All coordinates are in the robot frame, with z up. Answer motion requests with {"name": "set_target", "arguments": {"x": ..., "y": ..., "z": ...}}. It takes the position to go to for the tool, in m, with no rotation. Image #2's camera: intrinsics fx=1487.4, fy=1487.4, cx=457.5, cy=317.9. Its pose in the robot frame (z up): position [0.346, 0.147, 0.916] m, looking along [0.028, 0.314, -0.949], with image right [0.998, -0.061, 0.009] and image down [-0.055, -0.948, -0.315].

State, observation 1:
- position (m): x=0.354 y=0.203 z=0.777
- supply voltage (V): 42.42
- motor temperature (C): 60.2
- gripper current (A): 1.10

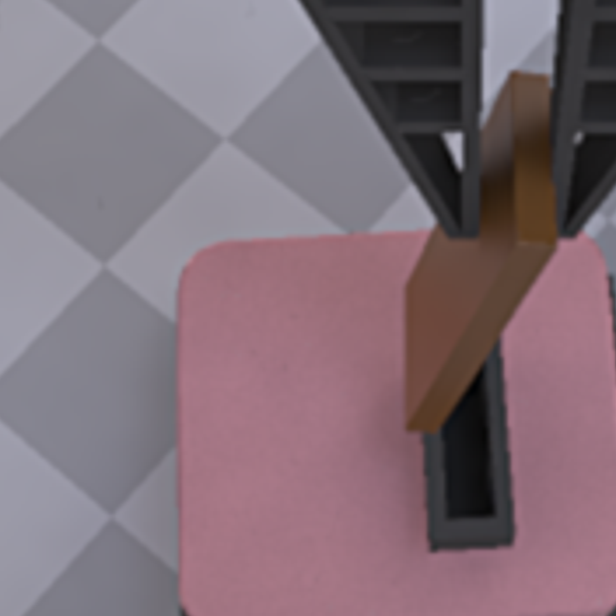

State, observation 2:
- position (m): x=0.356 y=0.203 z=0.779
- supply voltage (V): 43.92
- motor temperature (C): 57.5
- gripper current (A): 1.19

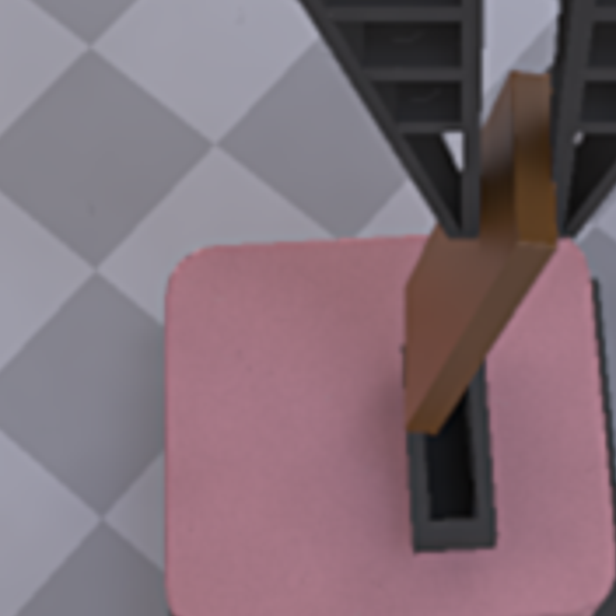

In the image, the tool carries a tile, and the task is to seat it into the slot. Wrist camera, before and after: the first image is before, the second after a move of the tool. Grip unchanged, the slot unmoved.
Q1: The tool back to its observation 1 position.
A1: {"name": "set_target", "arguments": {"x": 0.354, "y": 0.203, "z": 0.777}}

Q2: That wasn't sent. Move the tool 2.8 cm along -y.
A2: {"name": "set_target", "arguments": {"x": 0.356, "y": 0.175, "z": 0.779}}
